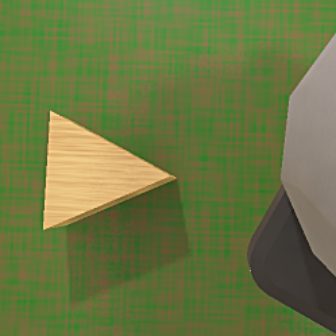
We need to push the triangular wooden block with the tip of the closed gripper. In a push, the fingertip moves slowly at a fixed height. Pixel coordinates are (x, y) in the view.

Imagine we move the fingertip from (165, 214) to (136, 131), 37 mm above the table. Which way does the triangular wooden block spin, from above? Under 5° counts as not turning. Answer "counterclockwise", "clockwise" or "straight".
counterclockwise
